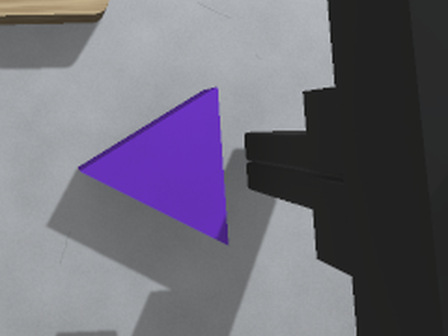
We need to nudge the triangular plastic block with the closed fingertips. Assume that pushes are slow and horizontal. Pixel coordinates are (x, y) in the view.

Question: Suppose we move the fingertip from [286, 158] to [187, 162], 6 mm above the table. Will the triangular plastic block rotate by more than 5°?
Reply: No.
